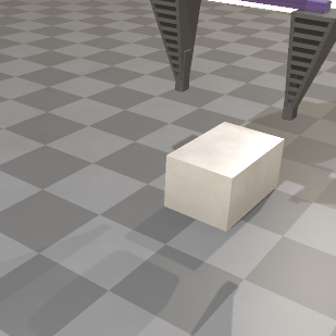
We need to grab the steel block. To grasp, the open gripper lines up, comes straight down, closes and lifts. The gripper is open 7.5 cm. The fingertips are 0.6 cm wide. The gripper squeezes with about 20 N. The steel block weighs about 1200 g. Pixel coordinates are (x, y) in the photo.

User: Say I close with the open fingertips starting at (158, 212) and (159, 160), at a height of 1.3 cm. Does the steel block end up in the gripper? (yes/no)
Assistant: no
